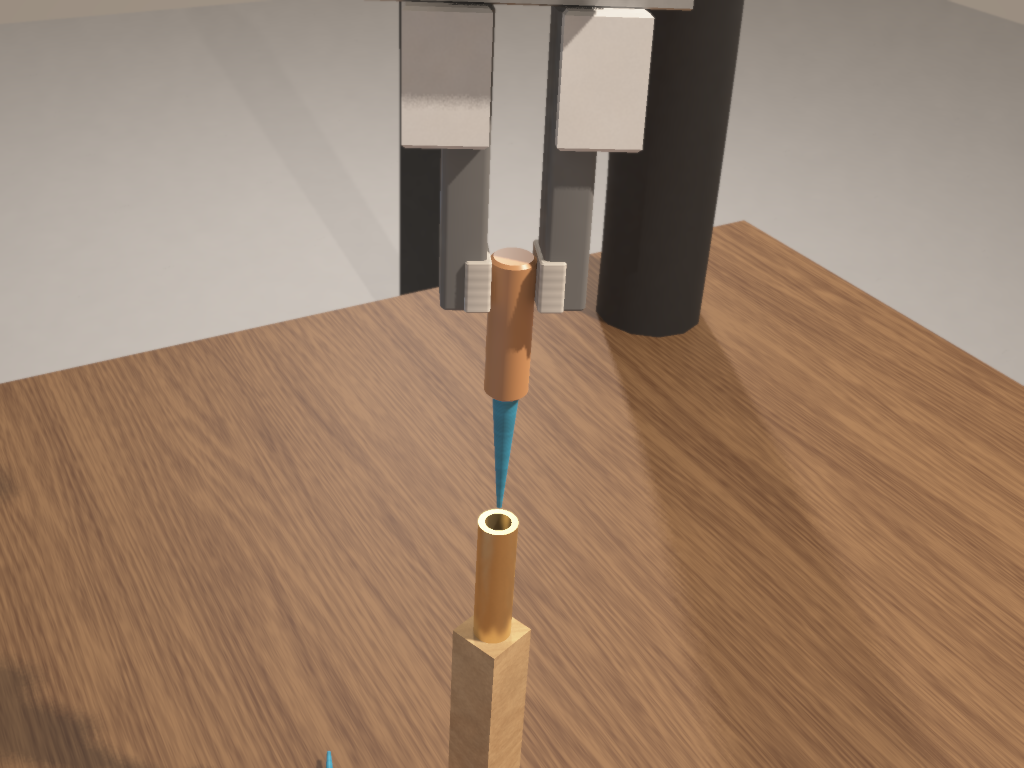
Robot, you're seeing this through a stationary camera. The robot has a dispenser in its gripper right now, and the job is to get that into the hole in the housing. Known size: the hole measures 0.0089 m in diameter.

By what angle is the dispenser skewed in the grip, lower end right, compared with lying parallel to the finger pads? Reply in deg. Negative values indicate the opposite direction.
0
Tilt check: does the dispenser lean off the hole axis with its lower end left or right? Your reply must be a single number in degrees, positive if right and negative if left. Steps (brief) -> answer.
Lower end at (499, 506)
50 mm back along its center line: (506, 377)
If it were straight, that would be at (506, 377)
The difference has a component of 0.0 px right
At about 3.29 px/mm, that's 0.0 / 3.29 = 0.0 mm
Its top leans asin(0.0 / 50) = 0° that way
So: 0
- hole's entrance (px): (498, 521)
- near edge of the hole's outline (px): (497, 530)
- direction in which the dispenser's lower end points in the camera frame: [-0.05, 0.84, 0.54]
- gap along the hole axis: 6.4 mm
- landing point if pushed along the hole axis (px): (498, 521)
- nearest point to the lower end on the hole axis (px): (499, 506)
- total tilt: 0°
